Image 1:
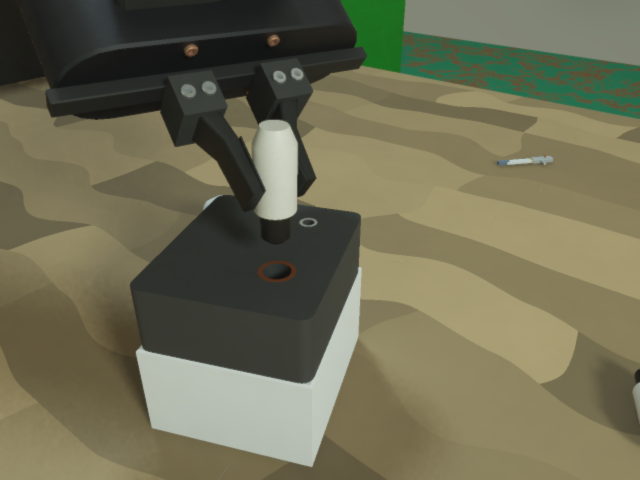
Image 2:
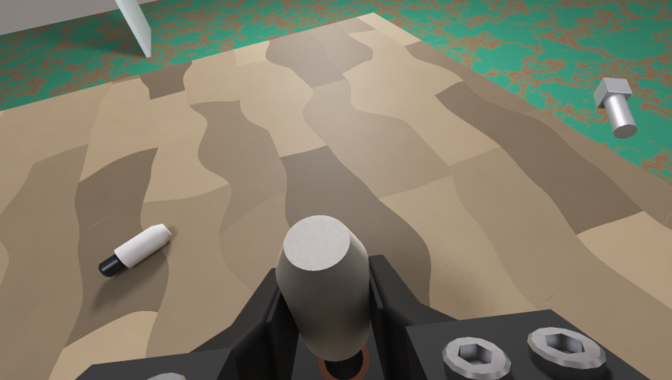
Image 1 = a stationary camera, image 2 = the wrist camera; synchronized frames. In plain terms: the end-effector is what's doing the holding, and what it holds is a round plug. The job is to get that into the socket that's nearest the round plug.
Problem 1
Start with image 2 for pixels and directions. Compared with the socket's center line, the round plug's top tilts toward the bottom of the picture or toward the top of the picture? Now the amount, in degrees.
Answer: up, 3 degrees

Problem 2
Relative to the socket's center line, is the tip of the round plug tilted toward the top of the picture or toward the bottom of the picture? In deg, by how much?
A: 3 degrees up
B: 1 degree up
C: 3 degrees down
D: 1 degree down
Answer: C
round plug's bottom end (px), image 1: [275, 238]
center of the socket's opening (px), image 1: [277, 271]
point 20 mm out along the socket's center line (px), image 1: [275, 229]
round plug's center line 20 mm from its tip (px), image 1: [275, 195]
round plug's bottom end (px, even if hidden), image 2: [339, 343]
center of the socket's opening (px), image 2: [343, 357]
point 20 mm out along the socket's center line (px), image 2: [338, 338]
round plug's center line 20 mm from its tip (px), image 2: [333, 313]
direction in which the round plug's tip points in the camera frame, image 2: [0.10, 0.70, 0.70]
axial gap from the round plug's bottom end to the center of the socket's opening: 15.9 mm
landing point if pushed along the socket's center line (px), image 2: [343, 357]
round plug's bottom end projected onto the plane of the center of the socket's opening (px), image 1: [277, 271]

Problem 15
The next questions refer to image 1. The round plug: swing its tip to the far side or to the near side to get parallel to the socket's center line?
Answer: near side

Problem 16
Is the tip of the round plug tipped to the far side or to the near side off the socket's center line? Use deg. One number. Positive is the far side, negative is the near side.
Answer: 3
